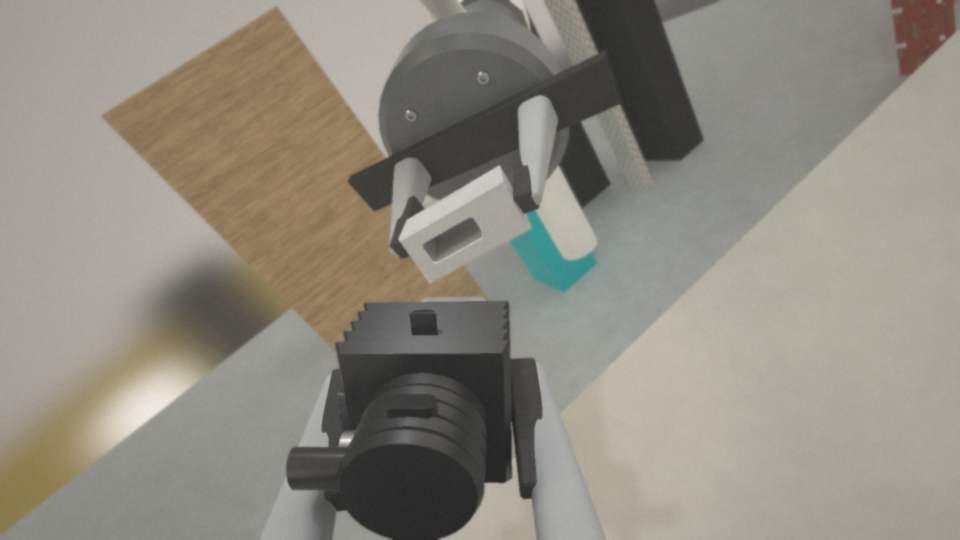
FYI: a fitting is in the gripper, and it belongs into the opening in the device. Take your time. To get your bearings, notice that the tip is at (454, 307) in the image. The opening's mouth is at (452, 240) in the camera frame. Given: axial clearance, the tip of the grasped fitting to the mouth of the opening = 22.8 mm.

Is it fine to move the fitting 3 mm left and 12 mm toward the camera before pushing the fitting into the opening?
No. Tilt the fitting's back end 4° right and 5° away from the camera, pivoting on its tip. Twist it 28° counterclockwise, as seen from its back end. Then make that move, and guide it straight in.
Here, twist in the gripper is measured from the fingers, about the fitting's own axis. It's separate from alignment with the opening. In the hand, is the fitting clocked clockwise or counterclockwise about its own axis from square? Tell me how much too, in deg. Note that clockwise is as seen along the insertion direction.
0°
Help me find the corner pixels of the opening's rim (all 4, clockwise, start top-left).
(421, 245), (471, 216), (484, 236), (434, 264)
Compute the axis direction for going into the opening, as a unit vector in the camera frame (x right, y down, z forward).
[-0.01, -0.42, 0.91]
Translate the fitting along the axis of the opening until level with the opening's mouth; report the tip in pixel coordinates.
(457, 274)
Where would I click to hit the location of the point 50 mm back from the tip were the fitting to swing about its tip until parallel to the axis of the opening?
(443, 439)
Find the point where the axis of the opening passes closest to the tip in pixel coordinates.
(448, 270)
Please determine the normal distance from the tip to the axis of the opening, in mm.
12 mm
